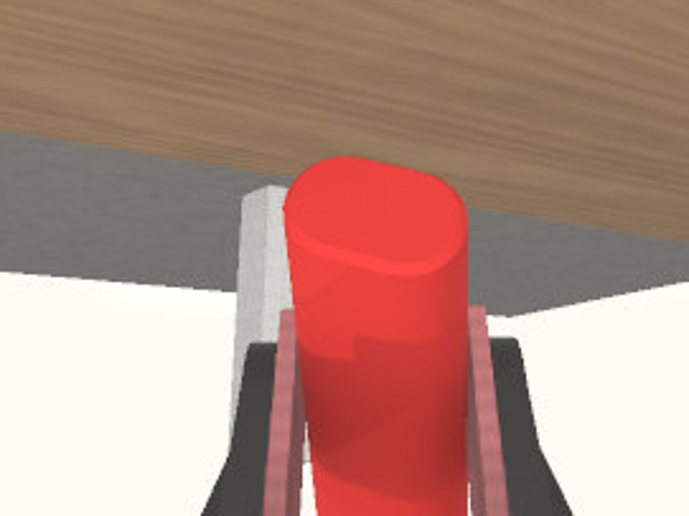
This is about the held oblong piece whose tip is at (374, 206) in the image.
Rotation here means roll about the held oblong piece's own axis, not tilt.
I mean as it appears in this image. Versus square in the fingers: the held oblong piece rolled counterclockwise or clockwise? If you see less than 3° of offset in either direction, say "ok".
Clockwise
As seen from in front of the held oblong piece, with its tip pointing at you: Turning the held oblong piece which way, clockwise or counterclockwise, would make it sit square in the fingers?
Counterclockwise
